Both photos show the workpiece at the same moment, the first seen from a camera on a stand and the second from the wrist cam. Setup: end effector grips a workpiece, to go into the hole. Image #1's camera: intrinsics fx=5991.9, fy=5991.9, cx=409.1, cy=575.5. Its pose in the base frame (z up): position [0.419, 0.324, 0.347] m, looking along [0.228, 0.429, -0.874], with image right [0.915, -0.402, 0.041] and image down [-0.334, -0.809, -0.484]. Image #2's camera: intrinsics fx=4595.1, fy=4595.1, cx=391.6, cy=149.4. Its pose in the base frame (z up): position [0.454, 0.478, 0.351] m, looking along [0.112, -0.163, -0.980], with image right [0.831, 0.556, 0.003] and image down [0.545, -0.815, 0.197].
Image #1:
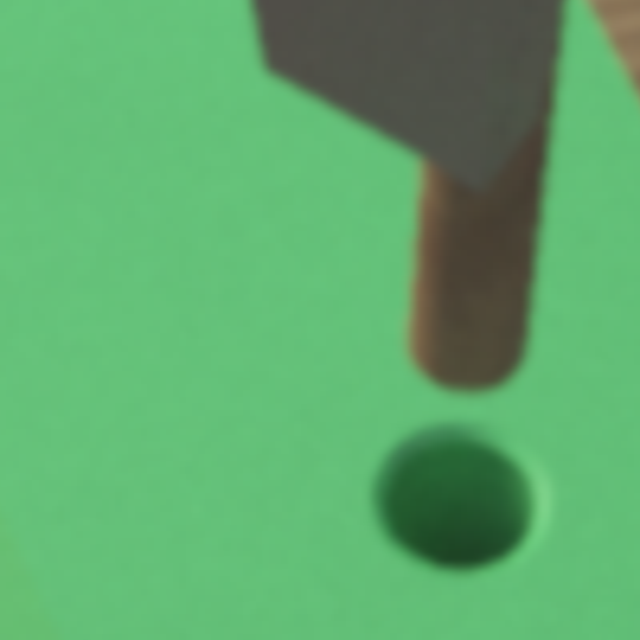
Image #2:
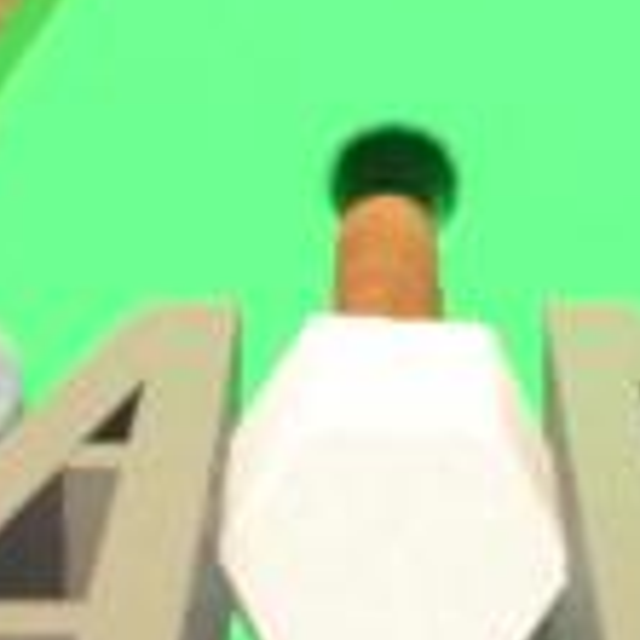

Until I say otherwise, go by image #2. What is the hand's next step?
It's lined up and straight, so slide it straight in.
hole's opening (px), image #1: [461, 498]
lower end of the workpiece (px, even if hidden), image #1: [467, 348]
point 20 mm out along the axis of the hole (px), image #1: [485, 254]
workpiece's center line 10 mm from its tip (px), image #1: [479, 218]
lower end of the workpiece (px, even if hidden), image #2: [386, 245]
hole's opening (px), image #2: [394, 194]
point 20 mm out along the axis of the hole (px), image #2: [395, 282]
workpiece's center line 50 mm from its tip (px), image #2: [392, 533]
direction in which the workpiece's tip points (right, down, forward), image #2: [-0.01, -0.20, 0.98]
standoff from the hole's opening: 13 mm
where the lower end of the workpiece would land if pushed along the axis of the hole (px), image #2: [386, 189]
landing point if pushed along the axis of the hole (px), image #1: [452, 503]
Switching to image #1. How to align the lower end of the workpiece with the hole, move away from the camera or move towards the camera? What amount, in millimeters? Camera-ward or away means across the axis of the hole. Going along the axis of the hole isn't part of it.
0 mm
